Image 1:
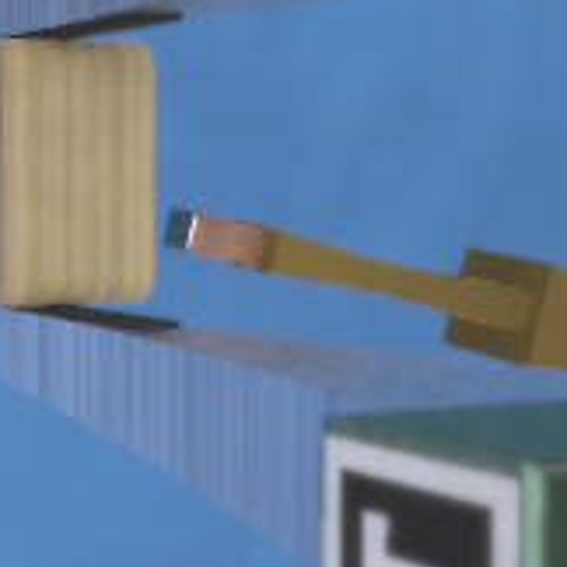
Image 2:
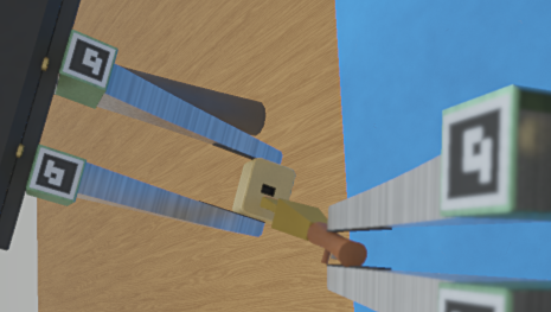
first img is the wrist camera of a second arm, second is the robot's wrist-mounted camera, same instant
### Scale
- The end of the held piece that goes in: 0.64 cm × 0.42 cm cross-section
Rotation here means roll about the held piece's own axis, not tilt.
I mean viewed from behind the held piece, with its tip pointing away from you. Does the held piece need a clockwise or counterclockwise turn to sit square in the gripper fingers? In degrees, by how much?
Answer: counterclockwise, 11.2 deg

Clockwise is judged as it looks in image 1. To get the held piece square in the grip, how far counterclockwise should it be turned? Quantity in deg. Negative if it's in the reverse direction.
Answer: -11.2

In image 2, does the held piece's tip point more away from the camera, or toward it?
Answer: away

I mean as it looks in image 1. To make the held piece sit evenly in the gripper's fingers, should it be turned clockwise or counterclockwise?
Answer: clockwise
